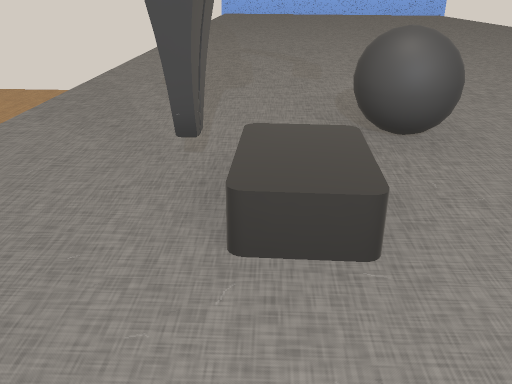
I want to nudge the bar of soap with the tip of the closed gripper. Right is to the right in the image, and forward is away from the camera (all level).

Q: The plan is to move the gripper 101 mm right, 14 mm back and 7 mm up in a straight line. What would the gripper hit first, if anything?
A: The bar of soap
